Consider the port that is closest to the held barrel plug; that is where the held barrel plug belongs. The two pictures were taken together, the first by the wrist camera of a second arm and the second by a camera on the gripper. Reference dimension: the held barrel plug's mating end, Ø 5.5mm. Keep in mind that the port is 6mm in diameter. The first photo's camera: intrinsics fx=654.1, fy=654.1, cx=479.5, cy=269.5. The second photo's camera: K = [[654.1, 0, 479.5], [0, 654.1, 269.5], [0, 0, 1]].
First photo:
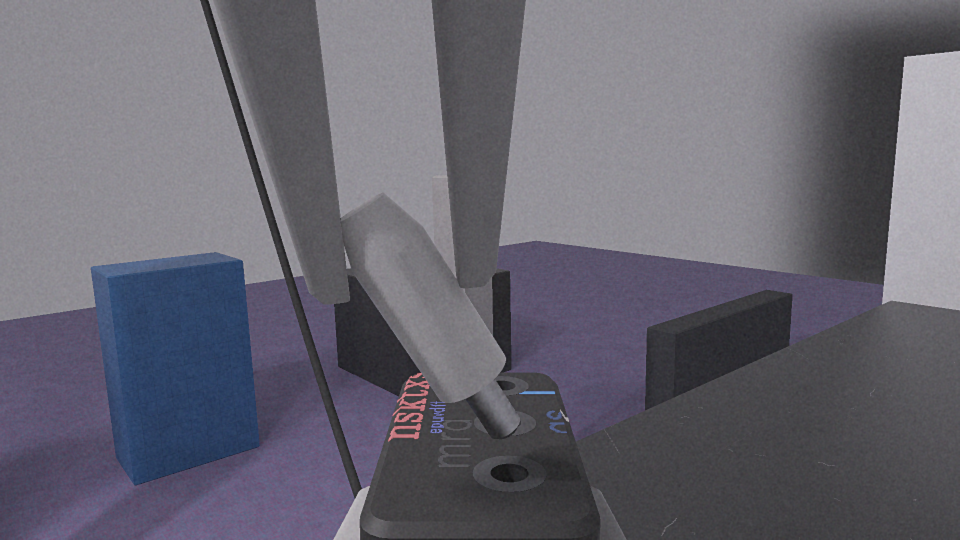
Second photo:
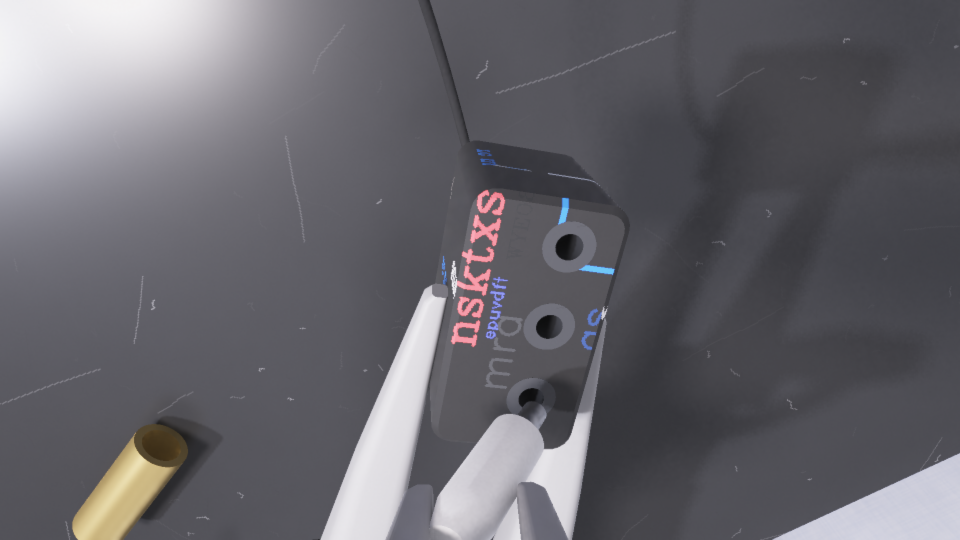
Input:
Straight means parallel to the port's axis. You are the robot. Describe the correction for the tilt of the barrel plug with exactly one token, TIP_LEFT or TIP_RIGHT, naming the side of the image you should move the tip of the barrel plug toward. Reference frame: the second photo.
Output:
TIP_LEFT
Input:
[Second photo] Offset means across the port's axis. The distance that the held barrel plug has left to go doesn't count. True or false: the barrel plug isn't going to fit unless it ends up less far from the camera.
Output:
False
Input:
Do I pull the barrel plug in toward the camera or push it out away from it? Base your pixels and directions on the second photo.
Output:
Push it out away from the camera, 1.5 mm.
